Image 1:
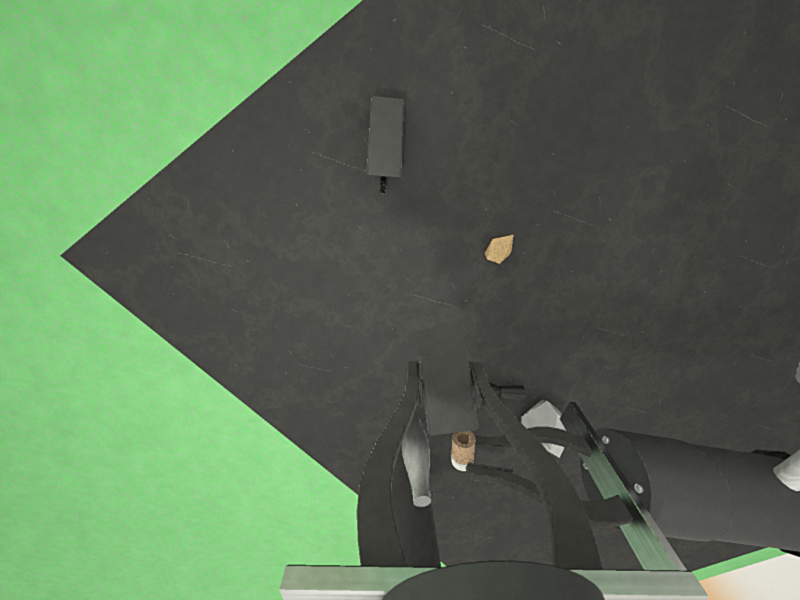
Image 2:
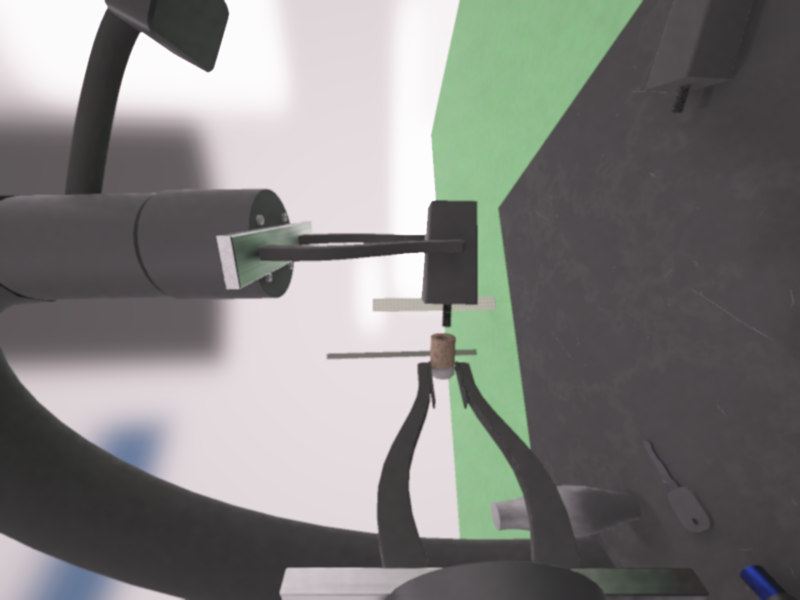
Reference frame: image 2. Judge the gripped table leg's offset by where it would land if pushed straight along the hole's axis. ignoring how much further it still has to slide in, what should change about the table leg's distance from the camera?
make it closer
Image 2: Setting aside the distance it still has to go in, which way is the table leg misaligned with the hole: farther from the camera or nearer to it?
Farther
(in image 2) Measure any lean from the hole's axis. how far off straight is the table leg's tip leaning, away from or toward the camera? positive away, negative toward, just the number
-7°
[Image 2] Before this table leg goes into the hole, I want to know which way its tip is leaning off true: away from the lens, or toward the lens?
Toward the lens
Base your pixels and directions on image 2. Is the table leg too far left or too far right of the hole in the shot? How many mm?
Right, 2 mm
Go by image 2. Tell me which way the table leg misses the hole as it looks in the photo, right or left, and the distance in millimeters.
Right, 2 millimeters
